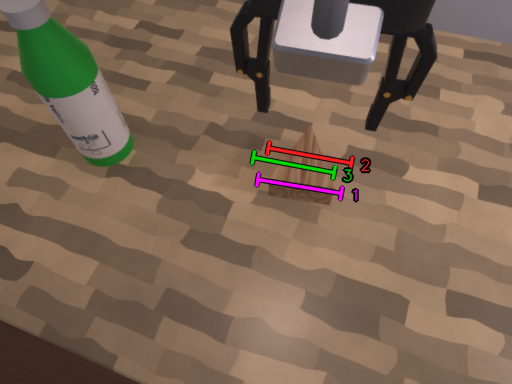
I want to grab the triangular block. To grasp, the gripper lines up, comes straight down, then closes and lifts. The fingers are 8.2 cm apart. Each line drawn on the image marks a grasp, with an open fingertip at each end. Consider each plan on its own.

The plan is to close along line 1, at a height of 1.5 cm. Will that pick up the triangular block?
Yes.

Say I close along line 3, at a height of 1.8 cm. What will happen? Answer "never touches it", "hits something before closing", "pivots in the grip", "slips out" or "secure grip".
secure grip

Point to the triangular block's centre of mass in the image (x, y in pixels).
[303, 171]
